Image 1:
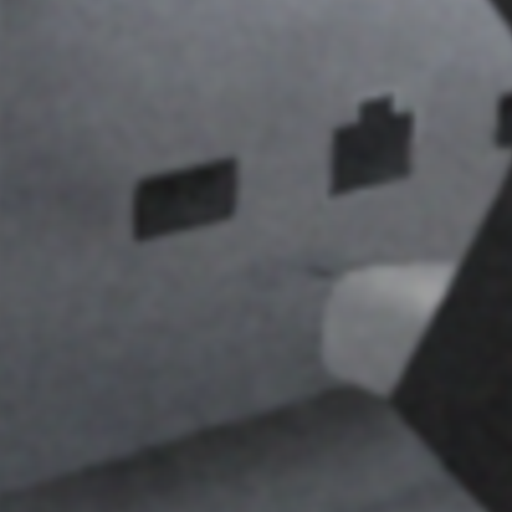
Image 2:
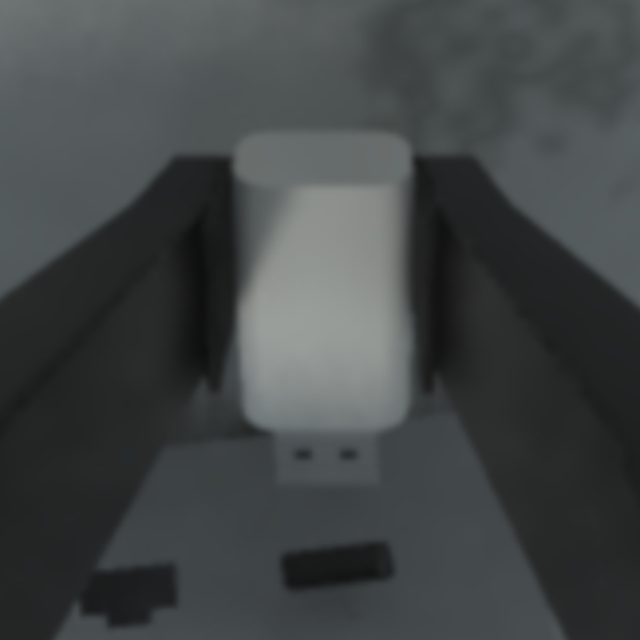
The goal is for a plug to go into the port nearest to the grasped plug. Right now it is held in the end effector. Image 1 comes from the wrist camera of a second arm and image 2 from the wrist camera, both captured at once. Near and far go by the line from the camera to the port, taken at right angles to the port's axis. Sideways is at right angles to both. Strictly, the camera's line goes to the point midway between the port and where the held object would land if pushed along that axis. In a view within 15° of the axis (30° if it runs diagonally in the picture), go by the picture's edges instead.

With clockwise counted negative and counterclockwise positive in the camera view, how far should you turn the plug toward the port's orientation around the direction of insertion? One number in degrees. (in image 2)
+8°
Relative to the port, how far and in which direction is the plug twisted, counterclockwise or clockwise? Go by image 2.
It's twisted 8° clockwise.
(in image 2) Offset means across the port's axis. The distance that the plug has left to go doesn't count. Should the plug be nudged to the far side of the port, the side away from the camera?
No
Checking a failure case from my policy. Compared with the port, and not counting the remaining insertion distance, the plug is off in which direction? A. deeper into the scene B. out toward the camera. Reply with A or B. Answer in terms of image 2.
A
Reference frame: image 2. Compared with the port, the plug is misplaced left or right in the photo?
Left
